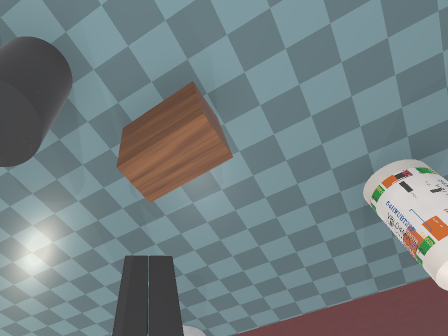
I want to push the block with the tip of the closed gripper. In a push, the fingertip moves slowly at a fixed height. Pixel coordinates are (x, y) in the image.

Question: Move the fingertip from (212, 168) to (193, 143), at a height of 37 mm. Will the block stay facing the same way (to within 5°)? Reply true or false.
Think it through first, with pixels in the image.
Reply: In the image, it goes mostly up.
The center of mass is at (171, 141).
The push's line passes right of the center of mass.
Pushing up, right of the center of mass, turns it counterclockwise.
Answer: false
